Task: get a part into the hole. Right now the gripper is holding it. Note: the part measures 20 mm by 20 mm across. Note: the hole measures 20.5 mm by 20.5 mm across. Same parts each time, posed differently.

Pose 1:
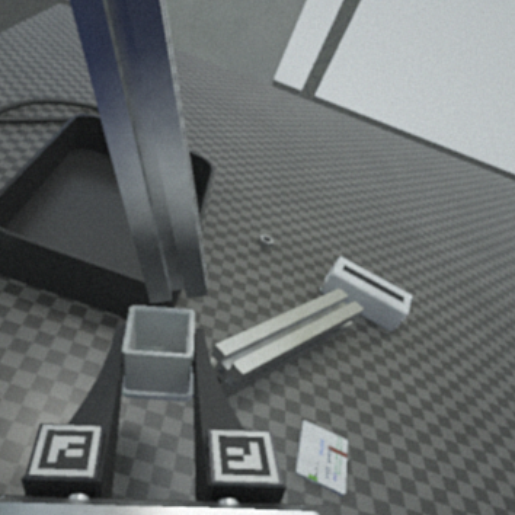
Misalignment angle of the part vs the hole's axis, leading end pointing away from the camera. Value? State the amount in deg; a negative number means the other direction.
-3.7
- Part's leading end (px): [179, 282]

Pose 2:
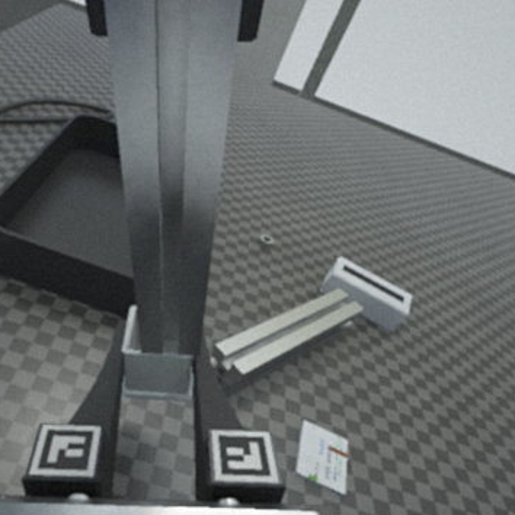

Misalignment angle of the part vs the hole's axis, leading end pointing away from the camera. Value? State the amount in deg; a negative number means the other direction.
12.9
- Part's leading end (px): [171, 329]

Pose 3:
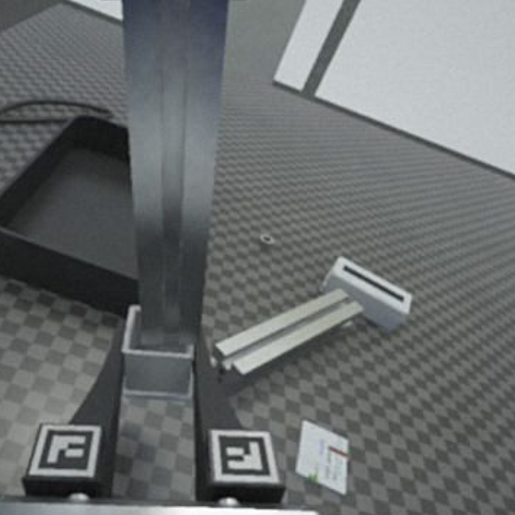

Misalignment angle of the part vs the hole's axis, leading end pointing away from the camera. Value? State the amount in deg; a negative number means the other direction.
3.1
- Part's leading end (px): [171, 323]

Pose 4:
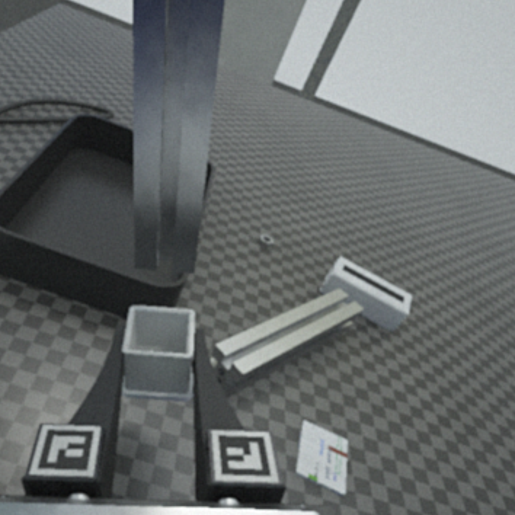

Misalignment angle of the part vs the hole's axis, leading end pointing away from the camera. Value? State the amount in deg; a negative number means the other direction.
0.0
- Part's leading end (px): [166, 253]

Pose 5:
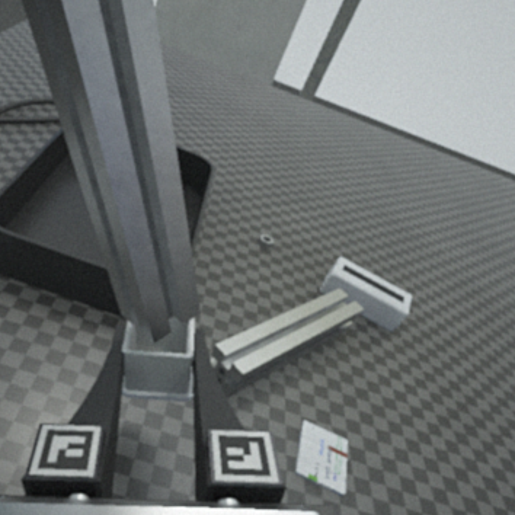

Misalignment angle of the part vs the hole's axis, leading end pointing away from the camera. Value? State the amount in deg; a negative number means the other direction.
-0.3
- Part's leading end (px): [160, 314]

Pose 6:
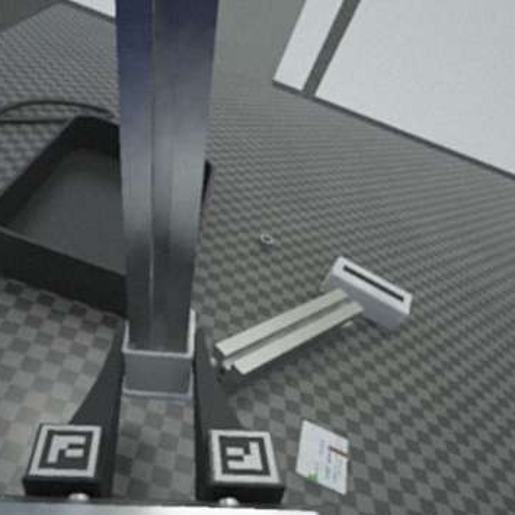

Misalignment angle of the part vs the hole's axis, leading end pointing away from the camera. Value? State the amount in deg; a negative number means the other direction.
0.0
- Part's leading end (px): [160, 325]

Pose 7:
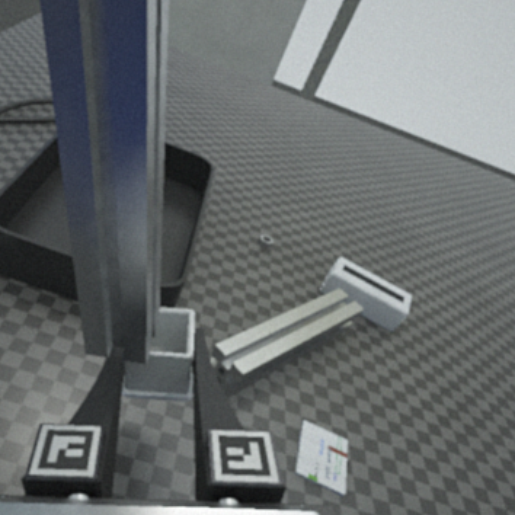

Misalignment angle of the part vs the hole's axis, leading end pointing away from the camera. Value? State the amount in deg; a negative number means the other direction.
-1.9
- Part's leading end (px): [123, 338]

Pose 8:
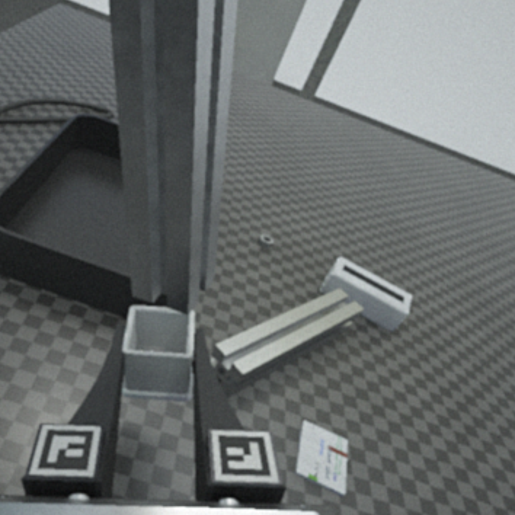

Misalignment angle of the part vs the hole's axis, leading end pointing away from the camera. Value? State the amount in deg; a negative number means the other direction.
-0.2
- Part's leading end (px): [174, 287]
